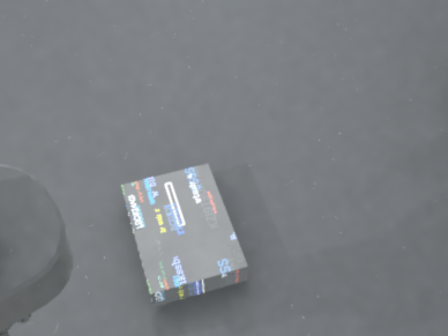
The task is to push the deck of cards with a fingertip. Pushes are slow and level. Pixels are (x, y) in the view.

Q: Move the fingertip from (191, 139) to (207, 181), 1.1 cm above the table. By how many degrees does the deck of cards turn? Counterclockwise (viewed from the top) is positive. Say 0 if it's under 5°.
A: -12
